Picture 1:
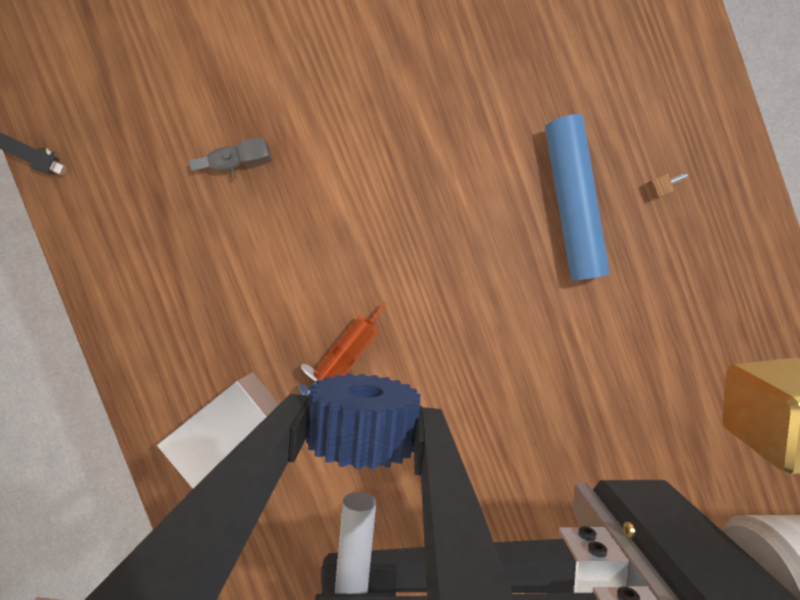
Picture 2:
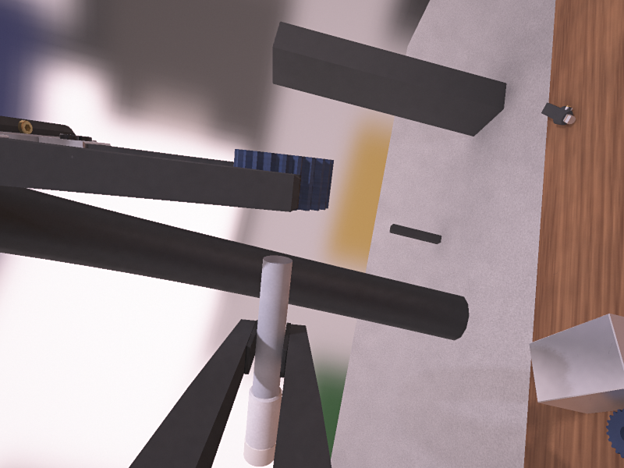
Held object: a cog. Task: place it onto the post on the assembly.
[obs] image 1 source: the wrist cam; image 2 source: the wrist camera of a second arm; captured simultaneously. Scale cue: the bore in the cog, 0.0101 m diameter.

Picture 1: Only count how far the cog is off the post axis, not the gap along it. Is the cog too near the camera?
Yes
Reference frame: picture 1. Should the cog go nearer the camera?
No
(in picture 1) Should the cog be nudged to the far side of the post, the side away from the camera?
Yes
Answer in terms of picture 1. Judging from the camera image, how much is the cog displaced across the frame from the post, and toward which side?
1 mm toward the left
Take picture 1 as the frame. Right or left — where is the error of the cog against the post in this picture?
Left
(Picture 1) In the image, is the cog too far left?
Yes
